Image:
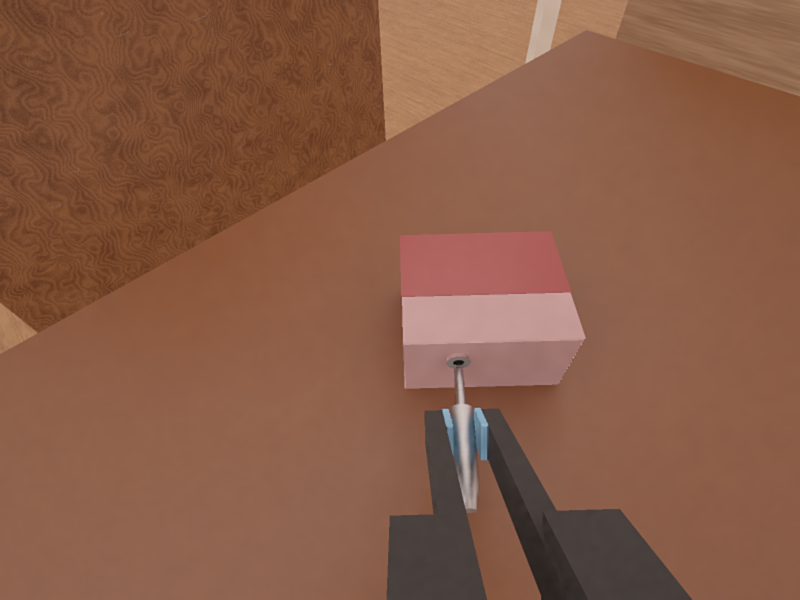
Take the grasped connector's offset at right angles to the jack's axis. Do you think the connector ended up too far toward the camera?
No

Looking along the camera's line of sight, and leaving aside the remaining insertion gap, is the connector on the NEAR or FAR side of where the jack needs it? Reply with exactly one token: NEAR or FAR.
FAR

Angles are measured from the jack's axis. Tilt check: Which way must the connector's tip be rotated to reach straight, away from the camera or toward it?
The tip must be rotated 2° toward the camera.

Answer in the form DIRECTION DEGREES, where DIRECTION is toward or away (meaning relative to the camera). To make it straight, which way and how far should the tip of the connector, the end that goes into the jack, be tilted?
toward 2

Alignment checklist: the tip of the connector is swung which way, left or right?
right
